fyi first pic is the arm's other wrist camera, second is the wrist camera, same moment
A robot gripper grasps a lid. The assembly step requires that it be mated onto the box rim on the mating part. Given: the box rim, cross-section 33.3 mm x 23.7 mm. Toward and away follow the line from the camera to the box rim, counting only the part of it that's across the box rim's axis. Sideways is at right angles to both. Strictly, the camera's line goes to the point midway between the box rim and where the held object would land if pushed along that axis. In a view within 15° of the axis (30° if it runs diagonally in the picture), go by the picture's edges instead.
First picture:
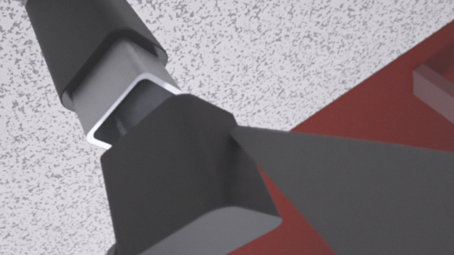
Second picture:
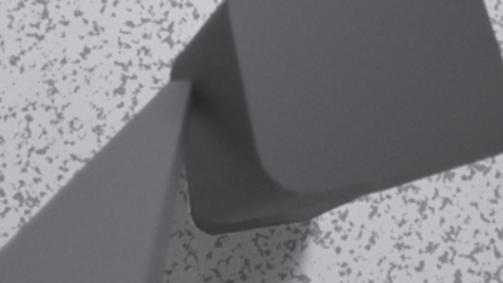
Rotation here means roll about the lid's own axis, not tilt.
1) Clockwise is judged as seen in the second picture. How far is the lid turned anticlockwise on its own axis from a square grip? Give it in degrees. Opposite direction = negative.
+13
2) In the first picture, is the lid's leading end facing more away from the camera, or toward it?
Away
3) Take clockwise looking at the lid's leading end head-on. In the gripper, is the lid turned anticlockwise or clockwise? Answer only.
Clockwise
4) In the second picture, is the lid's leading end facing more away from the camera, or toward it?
Away
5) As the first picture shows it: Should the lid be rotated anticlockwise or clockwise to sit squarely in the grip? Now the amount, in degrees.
Clockwise, 13°
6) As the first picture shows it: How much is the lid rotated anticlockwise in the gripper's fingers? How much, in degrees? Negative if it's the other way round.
+13
